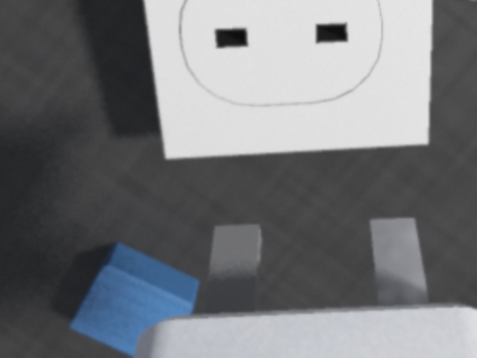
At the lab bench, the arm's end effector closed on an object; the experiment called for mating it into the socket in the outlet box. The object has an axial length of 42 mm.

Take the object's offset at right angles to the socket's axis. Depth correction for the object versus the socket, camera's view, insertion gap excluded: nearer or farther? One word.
nearer
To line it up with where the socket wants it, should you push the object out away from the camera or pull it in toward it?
Pull in
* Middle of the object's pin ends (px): (315, 229)
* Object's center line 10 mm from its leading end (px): (316, 289)
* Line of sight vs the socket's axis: 27°
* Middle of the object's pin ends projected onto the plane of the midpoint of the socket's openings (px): (304, 38)
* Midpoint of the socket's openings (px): (281, 35)
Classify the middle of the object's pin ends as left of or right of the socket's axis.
Right
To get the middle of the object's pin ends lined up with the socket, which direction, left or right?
Left
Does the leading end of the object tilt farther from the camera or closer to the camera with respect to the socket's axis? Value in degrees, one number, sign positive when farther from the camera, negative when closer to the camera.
-7
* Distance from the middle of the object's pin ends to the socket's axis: 5.1 mm
